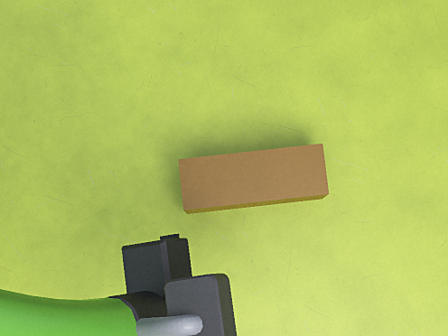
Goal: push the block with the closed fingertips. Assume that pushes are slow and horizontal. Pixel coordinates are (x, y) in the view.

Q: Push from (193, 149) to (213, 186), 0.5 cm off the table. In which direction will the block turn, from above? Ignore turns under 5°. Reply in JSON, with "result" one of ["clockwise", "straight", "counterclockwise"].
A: {"result": "counterclockwise"}

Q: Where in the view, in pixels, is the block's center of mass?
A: (252, 179)

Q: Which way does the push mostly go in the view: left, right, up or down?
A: down
